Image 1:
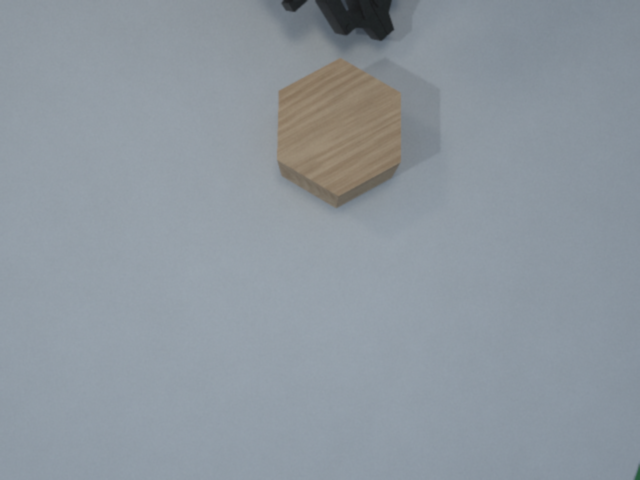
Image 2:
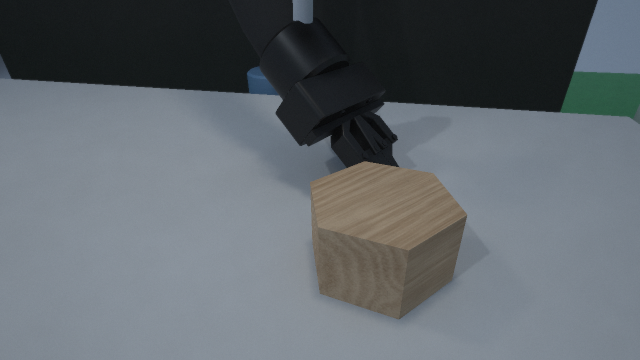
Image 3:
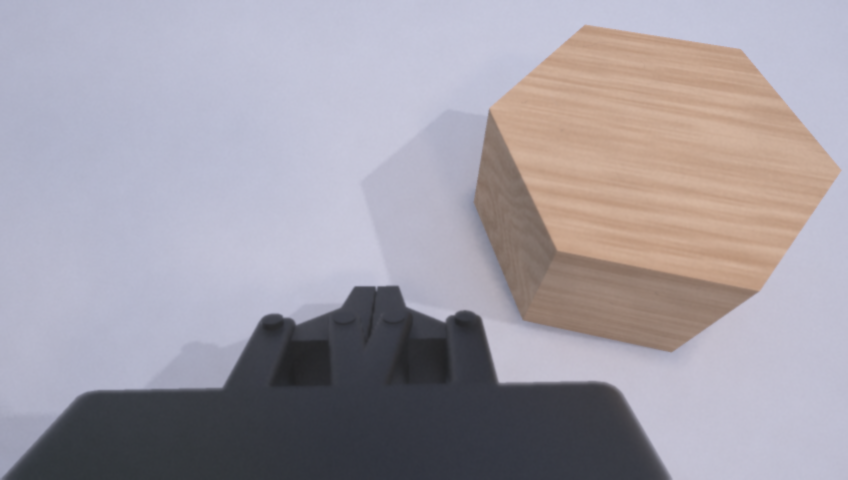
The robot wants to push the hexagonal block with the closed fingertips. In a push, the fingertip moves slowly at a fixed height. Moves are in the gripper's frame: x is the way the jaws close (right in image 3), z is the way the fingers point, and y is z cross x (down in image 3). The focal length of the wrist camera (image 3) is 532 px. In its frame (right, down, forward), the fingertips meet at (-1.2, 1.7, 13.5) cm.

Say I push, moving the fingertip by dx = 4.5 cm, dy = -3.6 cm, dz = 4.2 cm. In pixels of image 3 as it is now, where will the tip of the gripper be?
(530, 136)

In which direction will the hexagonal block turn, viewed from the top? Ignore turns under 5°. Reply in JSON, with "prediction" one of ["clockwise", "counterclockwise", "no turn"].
{"prediction": "clockwise"}
